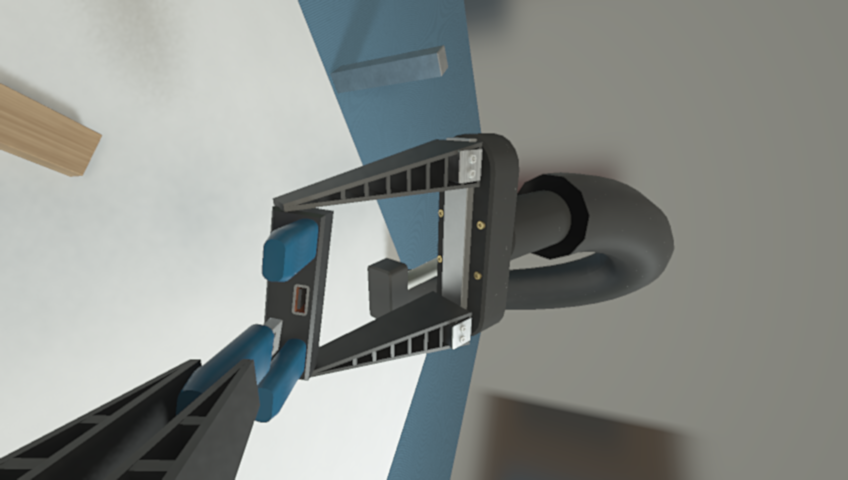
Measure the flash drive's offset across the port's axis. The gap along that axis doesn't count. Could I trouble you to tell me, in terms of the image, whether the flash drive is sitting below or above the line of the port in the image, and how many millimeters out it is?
Below, 2 mm

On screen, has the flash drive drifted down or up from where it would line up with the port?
Down

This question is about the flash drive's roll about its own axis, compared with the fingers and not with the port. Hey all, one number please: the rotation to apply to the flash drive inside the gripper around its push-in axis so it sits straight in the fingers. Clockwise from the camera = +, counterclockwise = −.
-13°

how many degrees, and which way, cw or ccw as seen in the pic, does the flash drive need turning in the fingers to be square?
13° ccw

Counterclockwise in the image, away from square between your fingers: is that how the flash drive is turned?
No
